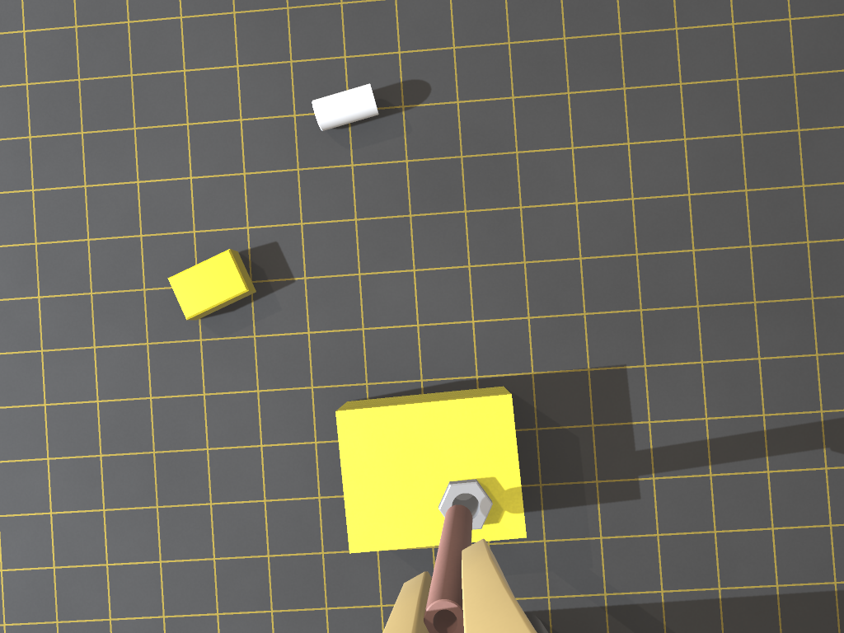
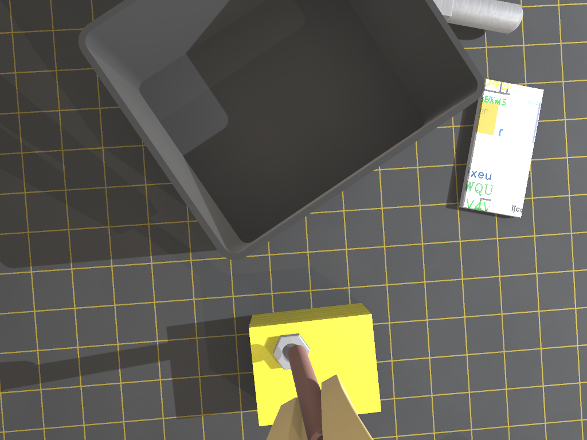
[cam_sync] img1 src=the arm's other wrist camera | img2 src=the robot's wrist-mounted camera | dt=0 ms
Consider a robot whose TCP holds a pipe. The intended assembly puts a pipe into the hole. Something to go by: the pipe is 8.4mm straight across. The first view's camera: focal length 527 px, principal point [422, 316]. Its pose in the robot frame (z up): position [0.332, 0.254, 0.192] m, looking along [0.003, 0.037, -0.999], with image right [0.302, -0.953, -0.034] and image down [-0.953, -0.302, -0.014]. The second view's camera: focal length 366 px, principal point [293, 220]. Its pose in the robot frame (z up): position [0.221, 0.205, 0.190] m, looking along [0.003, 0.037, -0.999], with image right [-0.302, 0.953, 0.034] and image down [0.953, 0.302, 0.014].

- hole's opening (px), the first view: [465, 507]
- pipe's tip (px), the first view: [458, 518]
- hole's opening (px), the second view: [291, 352]
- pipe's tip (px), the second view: [297, 354]
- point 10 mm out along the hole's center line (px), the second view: [292, 361]
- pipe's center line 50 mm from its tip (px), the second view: [317, 422]
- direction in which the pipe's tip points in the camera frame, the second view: [-0.11, -0.05, 0.99]
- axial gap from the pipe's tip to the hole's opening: 5.8 mm
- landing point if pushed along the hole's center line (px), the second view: [296, 349]
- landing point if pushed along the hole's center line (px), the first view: [458, 511]
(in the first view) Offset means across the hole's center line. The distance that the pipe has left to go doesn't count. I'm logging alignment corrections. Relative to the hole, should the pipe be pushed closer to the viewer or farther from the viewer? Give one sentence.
It should be pushed closer to the viewer.
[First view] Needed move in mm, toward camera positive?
1.3 mm
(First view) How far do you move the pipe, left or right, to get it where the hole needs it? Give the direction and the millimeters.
2.6 mm right
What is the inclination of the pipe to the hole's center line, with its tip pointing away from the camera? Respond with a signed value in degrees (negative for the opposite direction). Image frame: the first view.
2
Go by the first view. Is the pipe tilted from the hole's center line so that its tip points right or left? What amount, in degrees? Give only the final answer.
right, 4°
